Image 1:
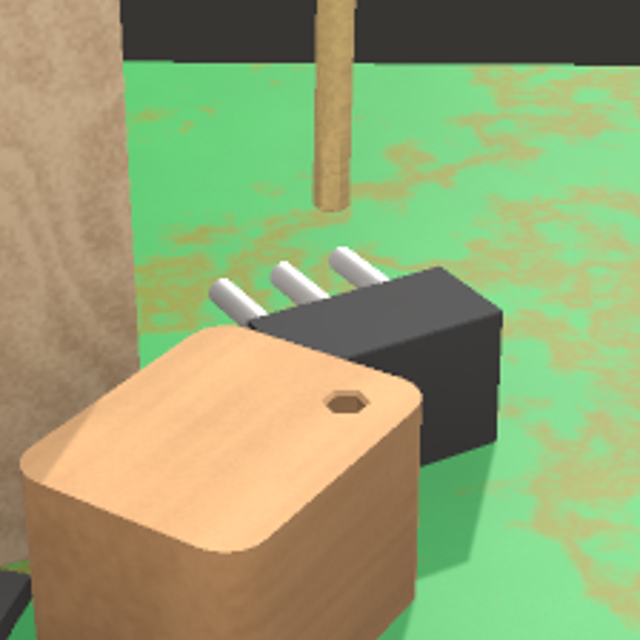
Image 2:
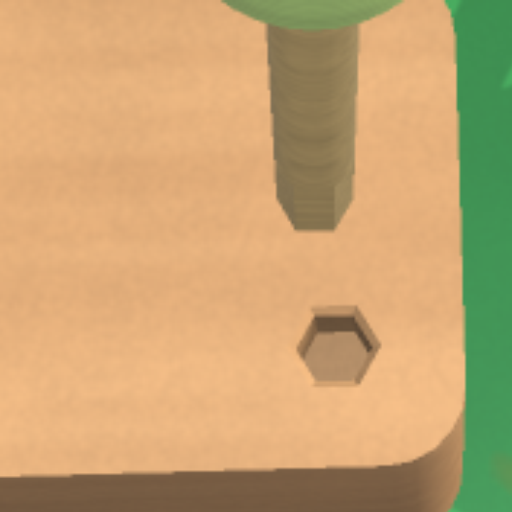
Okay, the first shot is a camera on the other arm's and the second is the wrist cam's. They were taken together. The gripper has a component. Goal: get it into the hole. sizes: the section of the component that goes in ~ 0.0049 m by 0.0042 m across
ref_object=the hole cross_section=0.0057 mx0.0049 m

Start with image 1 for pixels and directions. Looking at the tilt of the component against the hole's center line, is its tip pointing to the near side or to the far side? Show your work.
Tip at [330, 207]
20 mm back along its center line: [334, 62]
If it were straight, that would be at [331, 64]
The difference has a component of 2.2 px to the far side
At about 2.85 px/mm, that's 2.2 / 2.85 = 0.8 mm
Its back end leans asin(0.8 / 20) = 2° that way, so its tip points to the near side
Final answer: Near side
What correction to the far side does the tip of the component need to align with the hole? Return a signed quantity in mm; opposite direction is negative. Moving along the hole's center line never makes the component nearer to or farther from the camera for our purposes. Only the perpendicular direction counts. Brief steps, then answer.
Image 1: tip at [330, 207], hole at [345, 401]
Image 2: tip at [314, 200], hole at [333, 346]
Let g be the gap along the axis, d the offset away from image 1's camera, and s the offset to the right in image 1
s ≈ -2.1 mm
In image 1 it looks 25.7 mm out along the axis: 0.85 g + 0.52 d = 25.7
In image 2 it looks 0.4 mm across the axis (right is positive): 0.91 d + 0.41 s = 0.4
Solving: g = 29.4 mm, d = 1.4 mm
Final answer: -1.4
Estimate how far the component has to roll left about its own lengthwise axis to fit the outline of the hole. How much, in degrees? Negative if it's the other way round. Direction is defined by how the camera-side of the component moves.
-2
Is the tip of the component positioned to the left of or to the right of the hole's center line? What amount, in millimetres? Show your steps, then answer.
Tip at [330, 207], hole at [345, 401]
Gap along the axis ≈ 29.2 mm
Pushed straight in, it lands at [330, 396]
Its miss has a component of 15.1 px left
Scale that way ≈ 7.16 px/mm
Offset = 15.1 / 7.16 = 2.1 mm
Final answer: Left, 2.1 mm
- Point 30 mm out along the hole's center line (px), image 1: [346, 206]
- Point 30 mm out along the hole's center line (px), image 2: [314, 235]
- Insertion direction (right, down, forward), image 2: [0.00, 0.10, 0.99]
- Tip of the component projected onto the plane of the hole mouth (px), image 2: [333, 312]
